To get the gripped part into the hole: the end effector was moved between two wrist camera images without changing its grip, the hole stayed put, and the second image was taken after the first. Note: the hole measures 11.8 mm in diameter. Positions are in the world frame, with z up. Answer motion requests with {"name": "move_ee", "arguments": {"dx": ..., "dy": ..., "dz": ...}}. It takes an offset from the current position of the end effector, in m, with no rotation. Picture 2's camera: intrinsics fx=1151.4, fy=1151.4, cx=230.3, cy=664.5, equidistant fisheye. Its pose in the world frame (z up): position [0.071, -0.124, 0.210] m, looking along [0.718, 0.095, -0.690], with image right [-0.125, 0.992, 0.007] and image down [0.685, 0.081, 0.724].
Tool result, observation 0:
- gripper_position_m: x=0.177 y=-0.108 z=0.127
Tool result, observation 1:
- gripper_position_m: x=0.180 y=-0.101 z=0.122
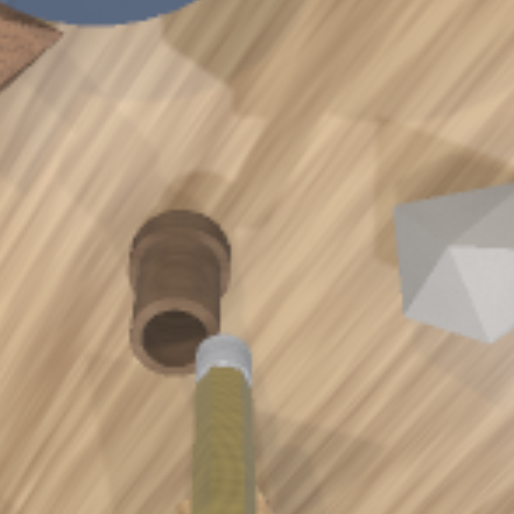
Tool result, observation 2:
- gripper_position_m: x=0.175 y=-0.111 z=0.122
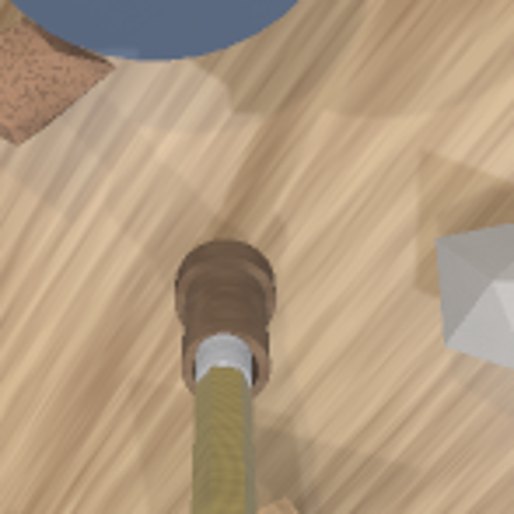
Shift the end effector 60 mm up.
{"name": "move_ee", "arguments": {"dx": 0.000, "dy": 0.000, "dz": 0.060}}
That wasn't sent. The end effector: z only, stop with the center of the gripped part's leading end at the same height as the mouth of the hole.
{"name": "move_ee", "arguments": {"dx": 0.000, "dy": 0.000, "dz": -0.004}}
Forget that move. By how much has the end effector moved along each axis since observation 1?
x=-0.005 y=-0.010 z=0.000
